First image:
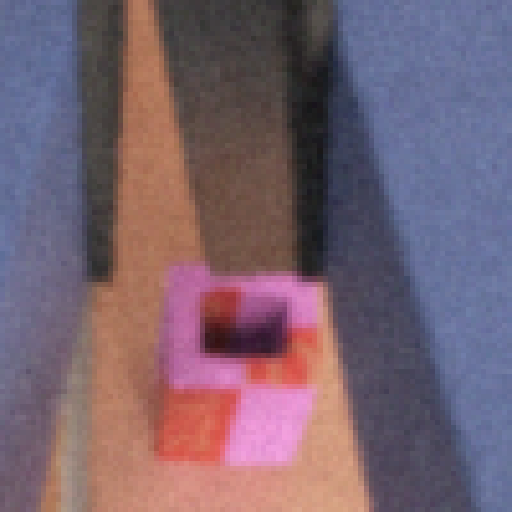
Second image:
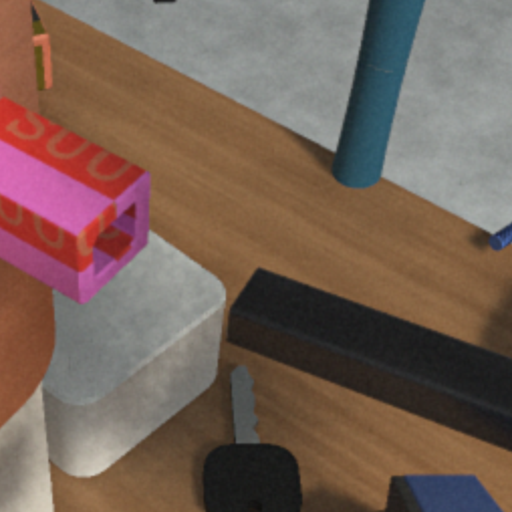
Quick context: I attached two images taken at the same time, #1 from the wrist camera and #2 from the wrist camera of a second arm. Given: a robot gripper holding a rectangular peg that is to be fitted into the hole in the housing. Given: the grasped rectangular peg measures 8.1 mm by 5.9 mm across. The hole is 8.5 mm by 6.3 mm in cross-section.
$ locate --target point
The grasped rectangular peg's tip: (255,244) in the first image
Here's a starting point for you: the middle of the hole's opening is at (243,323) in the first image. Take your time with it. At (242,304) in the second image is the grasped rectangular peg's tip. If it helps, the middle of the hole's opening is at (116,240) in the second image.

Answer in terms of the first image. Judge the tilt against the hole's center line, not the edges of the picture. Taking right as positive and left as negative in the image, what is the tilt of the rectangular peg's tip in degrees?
8°
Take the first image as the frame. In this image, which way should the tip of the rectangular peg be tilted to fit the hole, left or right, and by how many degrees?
Left, 8 degrees
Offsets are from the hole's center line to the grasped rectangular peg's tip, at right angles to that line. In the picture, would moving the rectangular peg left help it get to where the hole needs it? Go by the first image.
No
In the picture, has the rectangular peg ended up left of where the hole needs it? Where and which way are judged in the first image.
Yes
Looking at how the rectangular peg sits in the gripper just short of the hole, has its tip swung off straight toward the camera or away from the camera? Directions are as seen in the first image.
Its tip has swung 4° away from the camera.
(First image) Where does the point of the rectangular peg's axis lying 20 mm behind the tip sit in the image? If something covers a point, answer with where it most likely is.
(241,147)
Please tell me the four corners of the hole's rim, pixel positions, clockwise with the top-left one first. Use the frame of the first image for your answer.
(197,289), (288,291), (290,357), (197,355)
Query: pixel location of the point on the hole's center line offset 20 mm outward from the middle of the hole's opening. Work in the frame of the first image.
(265,236)
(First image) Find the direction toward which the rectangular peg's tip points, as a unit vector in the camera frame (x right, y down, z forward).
[0.08, 0.52, 0.85]
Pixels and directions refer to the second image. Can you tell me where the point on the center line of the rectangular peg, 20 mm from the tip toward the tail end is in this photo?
(404,365)
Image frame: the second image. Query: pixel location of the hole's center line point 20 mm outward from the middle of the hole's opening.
(253,315)
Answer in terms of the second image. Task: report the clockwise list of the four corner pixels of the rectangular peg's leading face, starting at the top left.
(259,263), (255,300), (225,345), (228,309)
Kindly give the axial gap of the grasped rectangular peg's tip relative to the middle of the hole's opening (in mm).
18.0
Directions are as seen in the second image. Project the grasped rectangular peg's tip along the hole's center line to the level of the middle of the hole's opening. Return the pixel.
(120,237)
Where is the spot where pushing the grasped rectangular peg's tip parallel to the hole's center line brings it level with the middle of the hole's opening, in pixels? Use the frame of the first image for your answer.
(236,322)
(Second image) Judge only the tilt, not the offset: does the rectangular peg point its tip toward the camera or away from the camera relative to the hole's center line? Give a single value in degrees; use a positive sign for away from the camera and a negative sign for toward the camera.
-4
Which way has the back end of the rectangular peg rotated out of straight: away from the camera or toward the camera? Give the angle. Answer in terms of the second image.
Away from the camera, 4°
